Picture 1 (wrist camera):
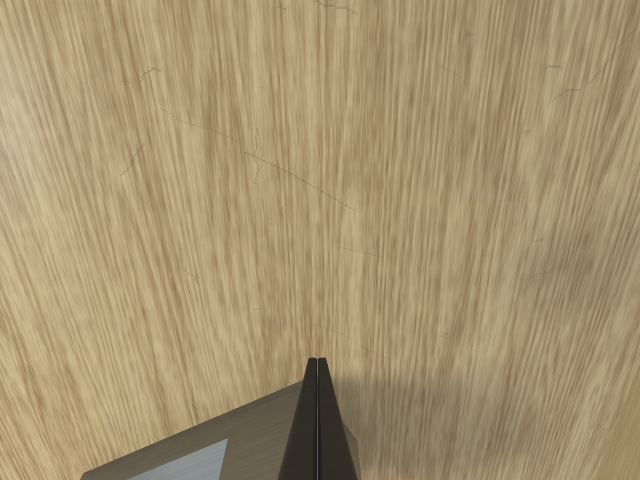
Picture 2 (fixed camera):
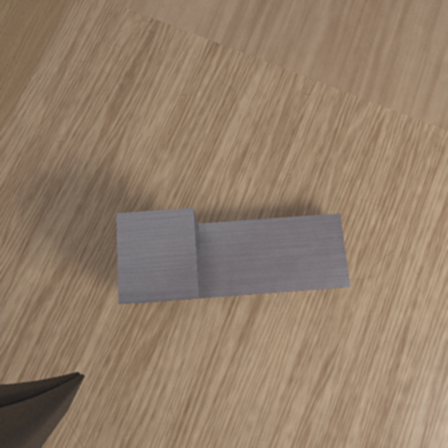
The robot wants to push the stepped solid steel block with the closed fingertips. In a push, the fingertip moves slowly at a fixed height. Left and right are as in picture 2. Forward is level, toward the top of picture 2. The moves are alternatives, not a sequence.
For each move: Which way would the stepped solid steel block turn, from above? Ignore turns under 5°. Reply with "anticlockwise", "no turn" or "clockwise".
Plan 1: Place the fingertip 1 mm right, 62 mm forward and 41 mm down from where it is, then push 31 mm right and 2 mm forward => no turn
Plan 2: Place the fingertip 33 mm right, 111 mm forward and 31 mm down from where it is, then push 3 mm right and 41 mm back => anticlockwise
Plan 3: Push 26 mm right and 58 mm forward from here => clockwise
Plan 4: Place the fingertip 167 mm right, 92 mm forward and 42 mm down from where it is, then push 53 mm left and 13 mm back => no turn
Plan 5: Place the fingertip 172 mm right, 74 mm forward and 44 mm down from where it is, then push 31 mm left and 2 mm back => no turn
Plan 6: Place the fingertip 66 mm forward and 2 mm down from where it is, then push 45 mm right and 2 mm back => no turn
